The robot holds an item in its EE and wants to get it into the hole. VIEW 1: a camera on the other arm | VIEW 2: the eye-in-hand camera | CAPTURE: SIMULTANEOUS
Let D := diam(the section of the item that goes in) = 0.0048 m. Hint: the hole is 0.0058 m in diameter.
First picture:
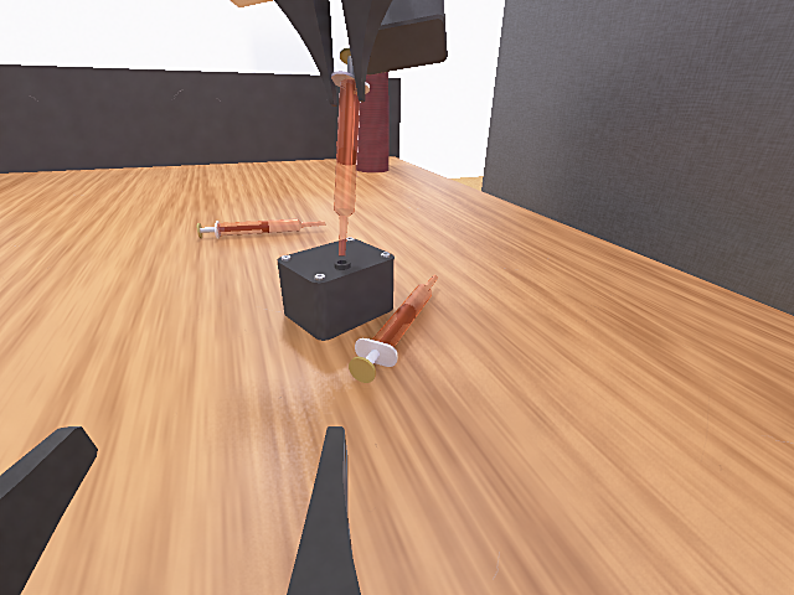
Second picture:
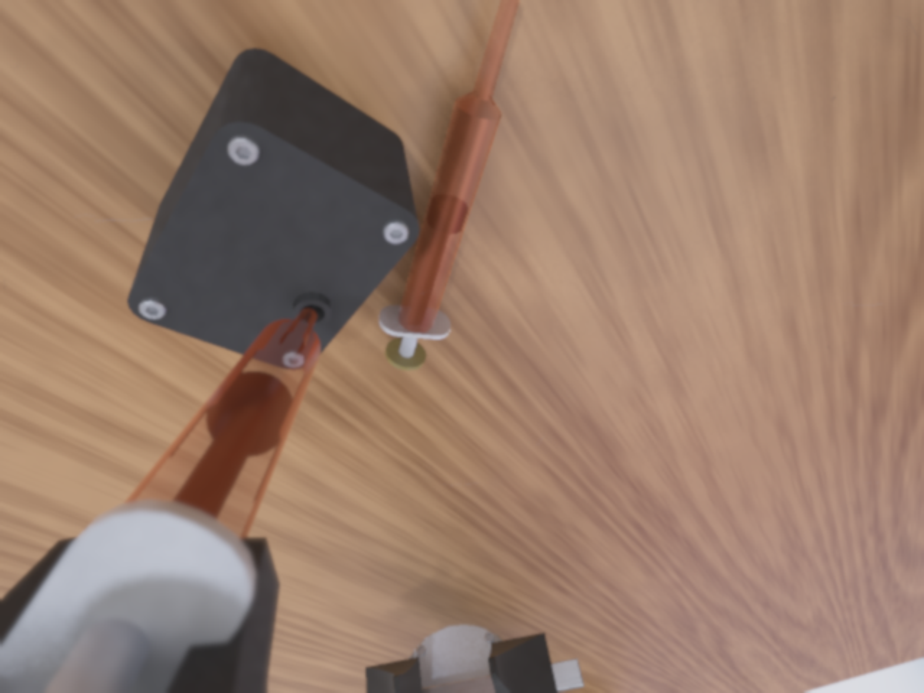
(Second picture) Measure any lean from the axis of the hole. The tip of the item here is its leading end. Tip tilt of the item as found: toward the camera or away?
As found, the tip is tilted 28.8° away from the camera.
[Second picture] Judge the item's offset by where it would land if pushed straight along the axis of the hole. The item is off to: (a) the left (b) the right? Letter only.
a
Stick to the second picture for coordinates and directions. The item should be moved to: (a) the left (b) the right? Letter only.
b
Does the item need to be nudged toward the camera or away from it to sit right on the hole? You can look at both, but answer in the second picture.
Away from it
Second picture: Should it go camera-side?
No.
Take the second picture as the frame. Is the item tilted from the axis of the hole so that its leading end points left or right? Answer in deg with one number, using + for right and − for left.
7.4
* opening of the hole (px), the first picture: (342,262)
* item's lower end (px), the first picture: (341,255)
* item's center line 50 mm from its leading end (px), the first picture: (346,166)
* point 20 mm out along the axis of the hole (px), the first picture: (340,227)
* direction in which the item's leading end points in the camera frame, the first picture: [-0.05, 1.00, -0.02]
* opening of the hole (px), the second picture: (312,313)
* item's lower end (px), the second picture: (308,316)
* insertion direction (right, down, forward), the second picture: [-0.16, -0.71, 0.69]
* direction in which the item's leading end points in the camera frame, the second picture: [-0.11, -0.28, 0.95]
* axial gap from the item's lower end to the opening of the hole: 3.0 mm
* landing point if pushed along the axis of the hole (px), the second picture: (308,307)
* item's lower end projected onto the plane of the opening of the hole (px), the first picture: (342,260)
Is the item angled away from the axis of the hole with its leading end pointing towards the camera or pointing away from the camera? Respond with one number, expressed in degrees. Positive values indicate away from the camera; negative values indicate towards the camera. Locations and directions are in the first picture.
-29.2
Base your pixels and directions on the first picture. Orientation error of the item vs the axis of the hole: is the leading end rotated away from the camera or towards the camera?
towards
